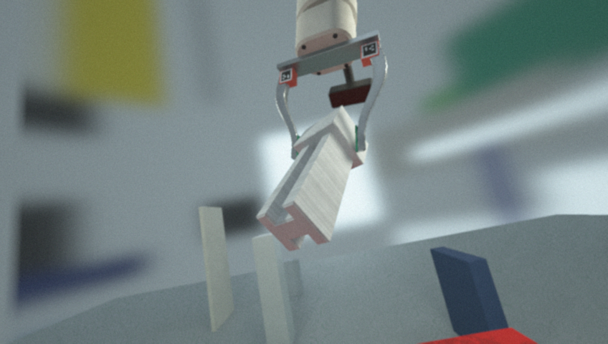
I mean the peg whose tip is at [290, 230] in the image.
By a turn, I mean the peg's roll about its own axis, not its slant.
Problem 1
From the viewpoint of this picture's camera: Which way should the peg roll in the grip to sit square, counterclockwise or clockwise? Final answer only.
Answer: clockwise

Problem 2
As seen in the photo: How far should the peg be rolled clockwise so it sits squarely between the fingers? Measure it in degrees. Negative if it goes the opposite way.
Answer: 22

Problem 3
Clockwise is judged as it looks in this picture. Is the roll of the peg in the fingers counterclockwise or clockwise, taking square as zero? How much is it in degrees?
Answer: counterclockwise, 22°
